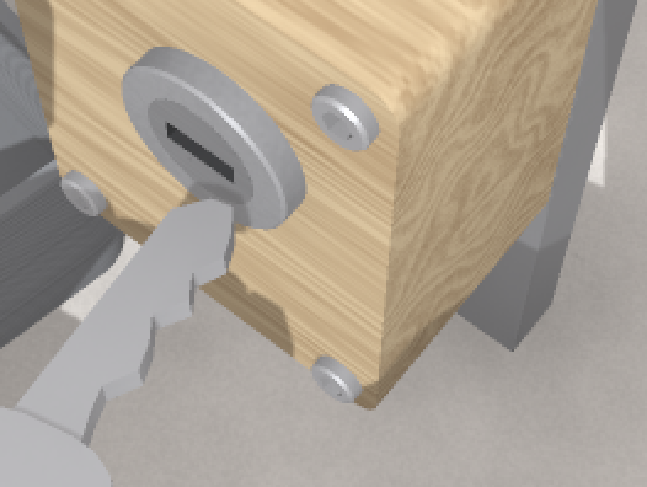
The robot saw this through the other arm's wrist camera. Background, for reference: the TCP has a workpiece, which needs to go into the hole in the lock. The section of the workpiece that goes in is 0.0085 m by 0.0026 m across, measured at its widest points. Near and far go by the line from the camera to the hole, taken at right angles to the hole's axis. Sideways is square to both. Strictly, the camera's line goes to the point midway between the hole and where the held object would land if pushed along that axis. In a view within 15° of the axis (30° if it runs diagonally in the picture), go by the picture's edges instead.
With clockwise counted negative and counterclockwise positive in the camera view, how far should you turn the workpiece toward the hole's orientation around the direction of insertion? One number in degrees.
-10°
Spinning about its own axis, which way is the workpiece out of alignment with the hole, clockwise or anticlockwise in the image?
It's out anticlockwise.
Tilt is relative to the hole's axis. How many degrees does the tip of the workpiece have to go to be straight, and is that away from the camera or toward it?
10°, toward the camera
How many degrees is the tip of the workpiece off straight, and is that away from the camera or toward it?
10°, away from the camera
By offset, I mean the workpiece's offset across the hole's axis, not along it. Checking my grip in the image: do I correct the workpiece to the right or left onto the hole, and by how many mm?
Left, 6 mm
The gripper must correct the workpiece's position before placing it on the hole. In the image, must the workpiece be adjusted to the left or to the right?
To the left
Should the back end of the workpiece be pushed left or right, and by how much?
Left, 5°
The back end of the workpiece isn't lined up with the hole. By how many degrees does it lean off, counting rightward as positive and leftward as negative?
+5°
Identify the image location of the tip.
[223, 210]
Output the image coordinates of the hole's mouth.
[200, 152]
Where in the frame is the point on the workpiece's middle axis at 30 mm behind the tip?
[53, 433]
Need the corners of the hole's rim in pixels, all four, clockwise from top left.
[165, 120], [233, 167], [234, 184], [168, 137]
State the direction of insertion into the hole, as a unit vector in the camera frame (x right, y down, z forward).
[0.62, -0.66, 0.42]
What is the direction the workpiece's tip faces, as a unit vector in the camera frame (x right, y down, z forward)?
[0.49, -0.66, 0.57]
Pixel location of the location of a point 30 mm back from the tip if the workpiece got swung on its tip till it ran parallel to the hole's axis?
[18, 424]
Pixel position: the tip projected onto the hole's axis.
[179, 173]
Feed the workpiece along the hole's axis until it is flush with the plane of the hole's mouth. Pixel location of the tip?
[243, 189]
